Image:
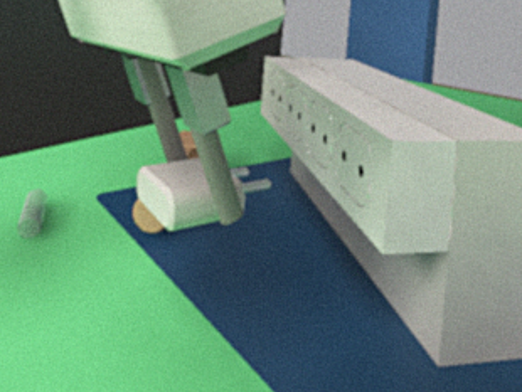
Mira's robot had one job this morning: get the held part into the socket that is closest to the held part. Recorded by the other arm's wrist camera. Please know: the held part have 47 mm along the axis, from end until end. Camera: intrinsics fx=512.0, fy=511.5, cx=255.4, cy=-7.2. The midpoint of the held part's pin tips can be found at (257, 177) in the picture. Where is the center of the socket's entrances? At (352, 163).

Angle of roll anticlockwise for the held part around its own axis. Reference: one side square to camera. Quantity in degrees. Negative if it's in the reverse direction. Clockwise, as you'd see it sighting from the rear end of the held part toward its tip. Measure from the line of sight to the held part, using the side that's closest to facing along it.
-20
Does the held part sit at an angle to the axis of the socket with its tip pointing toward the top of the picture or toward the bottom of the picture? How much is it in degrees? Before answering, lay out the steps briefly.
Tip at (257, 177)
30 mm back along its center line: (193, 189)
If it were straight, that would be at (188, 178)
The difference has a component of 10.7 px toward the bottom of the picture
At about 2.59 px/mm, that's 10.7 / 2.59 = 4.1 mm
Its rear end leans asin(4.1 / 30) = 8° that way, so its tip points toward the top of the picture
So: Up, 8 deg
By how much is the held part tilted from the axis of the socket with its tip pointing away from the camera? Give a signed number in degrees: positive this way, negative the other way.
15
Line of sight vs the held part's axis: 62 deg
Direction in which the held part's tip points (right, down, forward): [0.87, 0.02, 0.49]
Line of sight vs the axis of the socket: 66 deg
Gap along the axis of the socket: 45.0 mm
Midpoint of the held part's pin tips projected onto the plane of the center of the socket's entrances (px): (354, 177)
